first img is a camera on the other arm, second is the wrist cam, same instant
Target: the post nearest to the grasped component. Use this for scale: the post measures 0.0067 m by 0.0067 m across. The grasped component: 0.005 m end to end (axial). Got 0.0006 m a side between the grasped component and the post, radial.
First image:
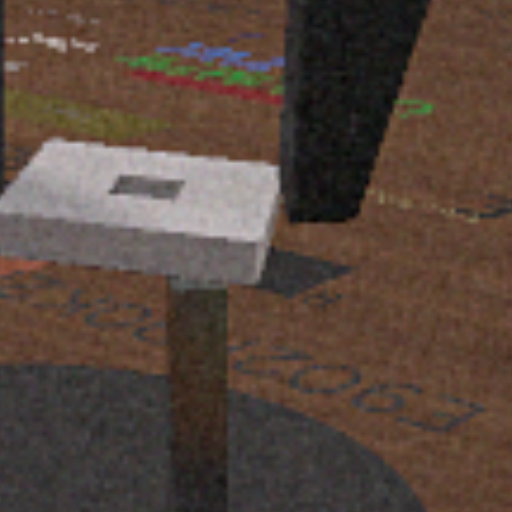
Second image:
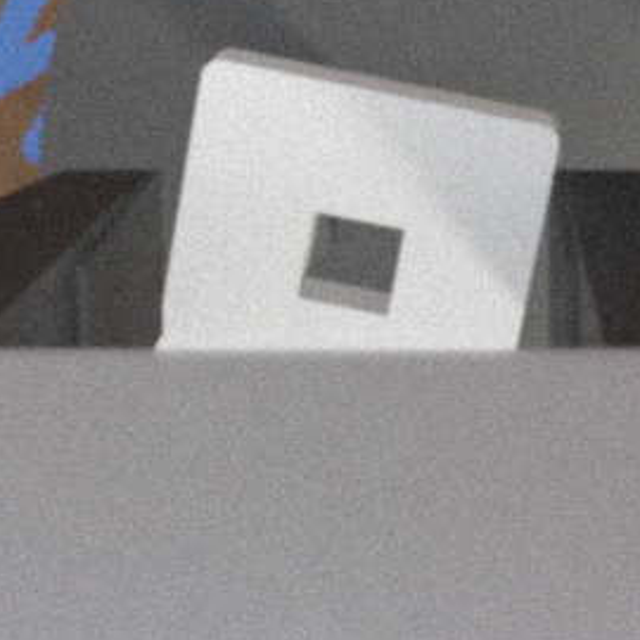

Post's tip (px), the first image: (196,280)
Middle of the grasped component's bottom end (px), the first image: (144,229)
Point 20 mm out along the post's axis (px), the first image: (195,121)
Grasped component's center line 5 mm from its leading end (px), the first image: (147,190)
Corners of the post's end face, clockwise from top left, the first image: (166,273), (220,271), (227,288), (172,291)
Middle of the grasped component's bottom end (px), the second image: (358,243)
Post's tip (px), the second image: (293,226)
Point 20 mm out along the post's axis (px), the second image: (274,314)
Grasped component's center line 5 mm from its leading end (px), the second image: (351,262)
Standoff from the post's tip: 7 mm
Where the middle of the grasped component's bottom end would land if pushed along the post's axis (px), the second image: (360,216)
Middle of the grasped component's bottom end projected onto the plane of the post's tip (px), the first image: (145,284)

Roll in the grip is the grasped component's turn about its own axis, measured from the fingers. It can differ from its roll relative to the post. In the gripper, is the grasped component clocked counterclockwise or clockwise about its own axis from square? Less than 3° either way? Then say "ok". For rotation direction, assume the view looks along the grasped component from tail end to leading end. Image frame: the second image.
Clockwise

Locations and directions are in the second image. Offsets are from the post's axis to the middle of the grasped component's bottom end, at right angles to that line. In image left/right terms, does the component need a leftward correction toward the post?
Yes

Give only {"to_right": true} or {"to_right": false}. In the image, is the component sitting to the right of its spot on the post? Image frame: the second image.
{"to_right": true}

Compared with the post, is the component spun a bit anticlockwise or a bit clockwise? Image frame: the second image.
clockwise

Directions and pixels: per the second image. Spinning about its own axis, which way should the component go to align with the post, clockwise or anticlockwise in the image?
It should go anticlockwise.

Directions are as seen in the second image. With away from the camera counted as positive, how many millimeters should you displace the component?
2 mm

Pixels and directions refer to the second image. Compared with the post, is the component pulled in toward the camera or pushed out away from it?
Pulled in

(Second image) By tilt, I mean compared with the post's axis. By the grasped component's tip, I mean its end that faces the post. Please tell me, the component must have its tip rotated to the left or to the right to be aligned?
To the left.

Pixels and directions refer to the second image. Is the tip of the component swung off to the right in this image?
Yes.
